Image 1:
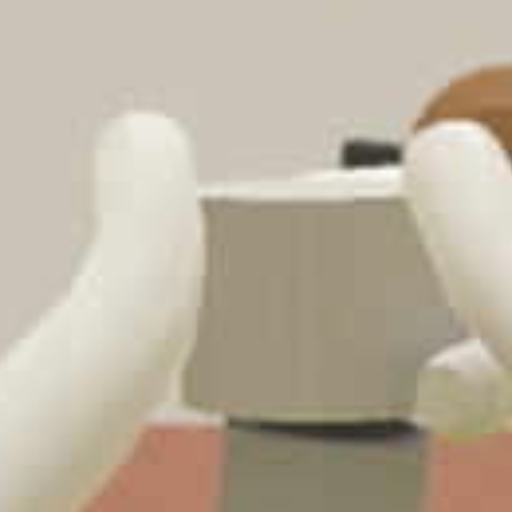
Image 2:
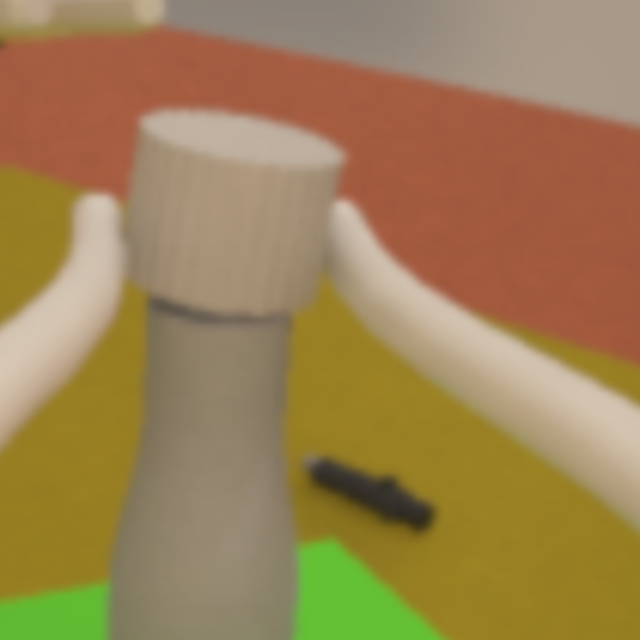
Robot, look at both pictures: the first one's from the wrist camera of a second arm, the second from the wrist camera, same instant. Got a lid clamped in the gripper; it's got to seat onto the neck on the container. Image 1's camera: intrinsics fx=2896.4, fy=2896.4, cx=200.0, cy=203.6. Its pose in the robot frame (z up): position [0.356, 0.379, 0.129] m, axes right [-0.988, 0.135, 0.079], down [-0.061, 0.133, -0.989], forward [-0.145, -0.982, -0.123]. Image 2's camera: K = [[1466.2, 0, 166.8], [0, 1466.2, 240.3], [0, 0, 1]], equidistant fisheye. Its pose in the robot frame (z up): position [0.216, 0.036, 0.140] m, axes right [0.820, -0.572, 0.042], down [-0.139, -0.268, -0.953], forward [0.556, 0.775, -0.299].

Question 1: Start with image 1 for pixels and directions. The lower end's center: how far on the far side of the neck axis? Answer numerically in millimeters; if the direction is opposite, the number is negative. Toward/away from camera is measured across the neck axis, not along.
-1.6
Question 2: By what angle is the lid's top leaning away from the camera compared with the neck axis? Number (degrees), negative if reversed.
2.6
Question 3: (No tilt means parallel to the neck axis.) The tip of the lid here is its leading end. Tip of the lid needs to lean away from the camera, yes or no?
Yes
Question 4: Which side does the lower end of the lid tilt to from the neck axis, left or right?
Right
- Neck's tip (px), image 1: [328, 422]
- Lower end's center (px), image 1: [326, 400]
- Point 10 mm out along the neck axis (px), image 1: [339, 297]
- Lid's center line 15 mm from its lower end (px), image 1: [322, 208]
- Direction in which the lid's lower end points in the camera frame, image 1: [0.02, 1.00, 0.07]
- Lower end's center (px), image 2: [217, 278]
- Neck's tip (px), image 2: [220, 300]
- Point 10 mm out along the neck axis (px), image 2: [225, 215]
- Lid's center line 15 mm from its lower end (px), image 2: [239, 151]
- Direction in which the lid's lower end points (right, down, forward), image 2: [-0.15, 0.94, 0.30]
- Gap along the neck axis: 2.1 mm
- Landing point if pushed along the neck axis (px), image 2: [216, 295]
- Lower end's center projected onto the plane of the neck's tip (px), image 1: [324, 426]
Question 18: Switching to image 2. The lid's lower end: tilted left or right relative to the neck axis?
Left
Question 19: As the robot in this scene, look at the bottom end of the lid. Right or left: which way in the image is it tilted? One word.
left
